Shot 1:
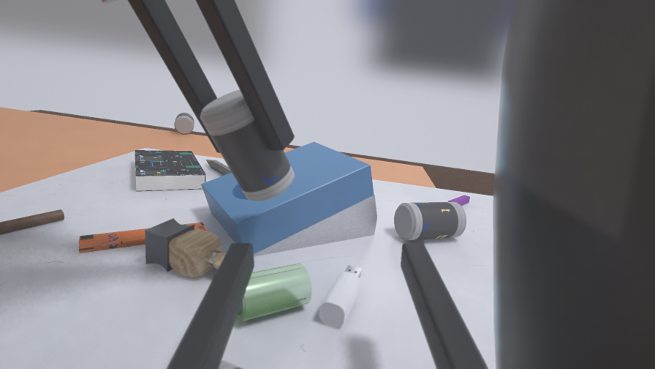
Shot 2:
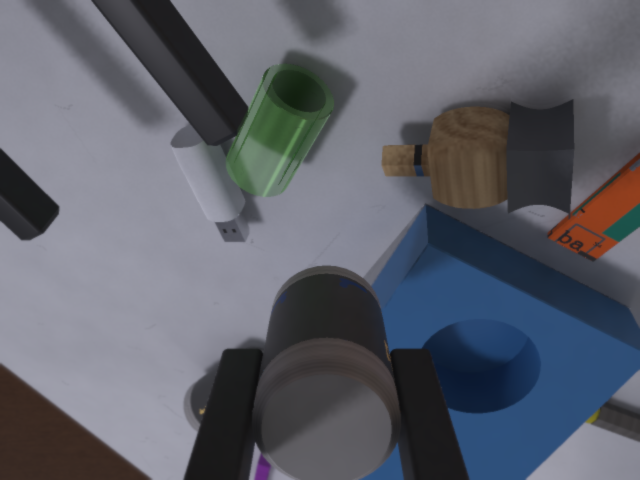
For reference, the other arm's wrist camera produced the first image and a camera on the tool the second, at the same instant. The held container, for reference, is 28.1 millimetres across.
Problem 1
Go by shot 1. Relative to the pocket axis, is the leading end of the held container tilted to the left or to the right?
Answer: right

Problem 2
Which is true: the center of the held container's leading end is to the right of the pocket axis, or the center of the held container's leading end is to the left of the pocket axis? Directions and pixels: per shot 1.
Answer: right

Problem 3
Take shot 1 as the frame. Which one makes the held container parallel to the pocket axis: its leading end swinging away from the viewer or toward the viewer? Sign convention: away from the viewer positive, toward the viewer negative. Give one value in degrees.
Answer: -3.0

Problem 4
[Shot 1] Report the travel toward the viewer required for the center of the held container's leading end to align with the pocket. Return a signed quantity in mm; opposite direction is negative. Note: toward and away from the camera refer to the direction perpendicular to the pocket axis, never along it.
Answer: -55.6

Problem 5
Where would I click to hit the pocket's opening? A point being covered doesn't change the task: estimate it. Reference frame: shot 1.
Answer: (259, 185)

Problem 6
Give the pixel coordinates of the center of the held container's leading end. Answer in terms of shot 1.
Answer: (271, 186)

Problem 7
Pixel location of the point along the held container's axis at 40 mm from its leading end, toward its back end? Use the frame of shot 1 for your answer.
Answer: (236, 119)

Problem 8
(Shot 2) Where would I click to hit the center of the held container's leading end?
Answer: (326, 313)

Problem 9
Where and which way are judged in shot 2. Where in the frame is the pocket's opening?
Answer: (477, 368)

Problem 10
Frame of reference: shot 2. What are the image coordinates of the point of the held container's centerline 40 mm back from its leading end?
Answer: (326, 400)

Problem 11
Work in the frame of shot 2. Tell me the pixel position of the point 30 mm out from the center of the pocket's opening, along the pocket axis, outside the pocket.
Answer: (488, 442)

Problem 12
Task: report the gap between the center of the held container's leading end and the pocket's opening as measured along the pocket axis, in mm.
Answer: 22.9 mm

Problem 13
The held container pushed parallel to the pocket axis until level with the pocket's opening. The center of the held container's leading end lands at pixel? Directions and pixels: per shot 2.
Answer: (334, 266)

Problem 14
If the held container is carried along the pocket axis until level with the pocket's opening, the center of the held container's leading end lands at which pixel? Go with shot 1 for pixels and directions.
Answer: (280, 222)

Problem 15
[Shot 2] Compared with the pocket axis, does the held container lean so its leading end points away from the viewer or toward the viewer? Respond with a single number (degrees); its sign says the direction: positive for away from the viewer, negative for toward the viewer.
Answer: 9.9

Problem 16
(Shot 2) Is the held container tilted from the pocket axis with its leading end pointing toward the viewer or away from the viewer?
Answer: away
